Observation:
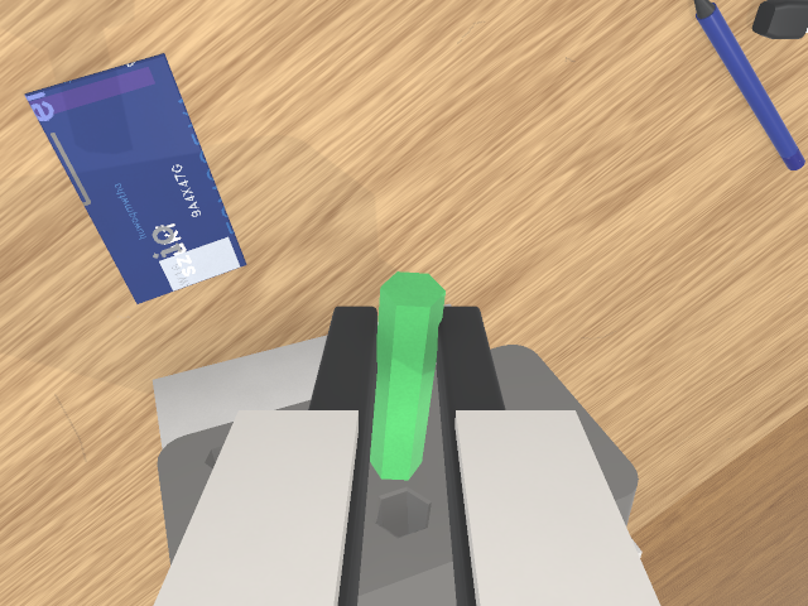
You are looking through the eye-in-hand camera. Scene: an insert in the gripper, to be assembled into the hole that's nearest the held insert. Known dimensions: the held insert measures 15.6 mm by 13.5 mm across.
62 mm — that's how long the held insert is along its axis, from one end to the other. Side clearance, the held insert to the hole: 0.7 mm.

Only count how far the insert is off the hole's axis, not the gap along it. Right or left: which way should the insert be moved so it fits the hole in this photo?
right

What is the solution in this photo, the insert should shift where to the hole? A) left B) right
B

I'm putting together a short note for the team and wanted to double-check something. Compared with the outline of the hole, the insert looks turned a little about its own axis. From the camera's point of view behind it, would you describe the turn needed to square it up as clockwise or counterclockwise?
Counterclockwise

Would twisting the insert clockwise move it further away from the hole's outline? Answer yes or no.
Yes

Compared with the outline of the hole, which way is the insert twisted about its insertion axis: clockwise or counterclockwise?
It's twisted clockwise.

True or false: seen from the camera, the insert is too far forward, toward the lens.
False

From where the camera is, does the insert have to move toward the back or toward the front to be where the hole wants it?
front

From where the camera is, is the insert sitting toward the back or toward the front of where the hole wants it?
back

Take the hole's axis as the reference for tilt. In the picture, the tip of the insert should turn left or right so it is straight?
right

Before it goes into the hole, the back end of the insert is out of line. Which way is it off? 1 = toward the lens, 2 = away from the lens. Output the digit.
1

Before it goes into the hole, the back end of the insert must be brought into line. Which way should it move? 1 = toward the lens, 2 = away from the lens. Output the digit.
2
